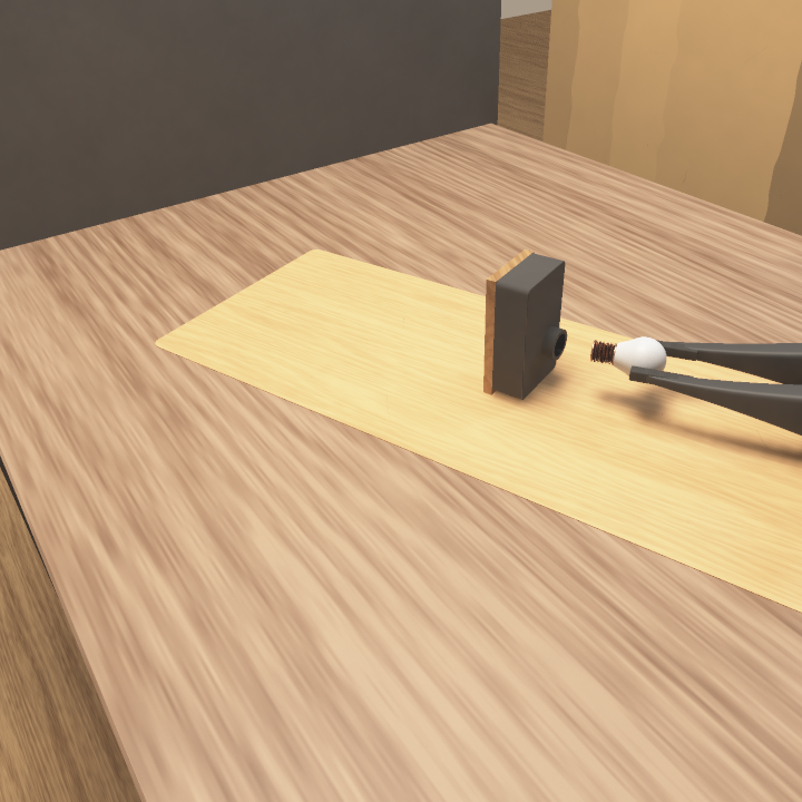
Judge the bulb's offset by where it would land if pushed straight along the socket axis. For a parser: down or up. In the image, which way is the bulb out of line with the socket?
up
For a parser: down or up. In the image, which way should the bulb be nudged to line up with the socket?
down
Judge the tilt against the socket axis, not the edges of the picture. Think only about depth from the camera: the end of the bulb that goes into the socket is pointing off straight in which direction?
Toward the camera
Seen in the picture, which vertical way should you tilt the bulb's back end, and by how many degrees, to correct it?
Down, 7°
